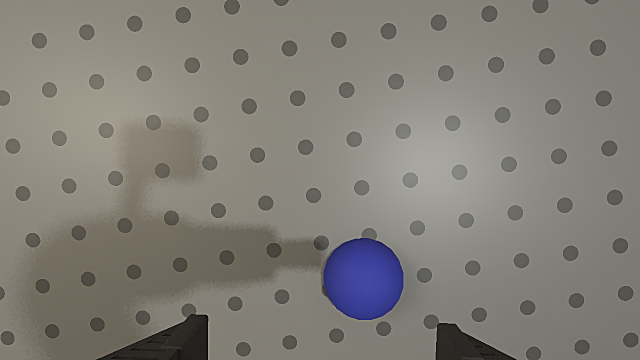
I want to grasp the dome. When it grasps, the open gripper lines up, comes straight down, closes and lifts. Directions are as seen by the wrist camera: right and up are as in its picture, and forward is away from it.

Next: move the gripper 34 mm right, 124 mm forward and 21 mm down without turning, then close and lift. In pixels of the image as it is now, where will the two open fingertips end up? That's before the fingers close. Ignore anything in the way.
[310, 284] and [421, 288]

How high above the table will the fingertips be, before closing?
20 mm

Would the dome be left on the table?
Yes
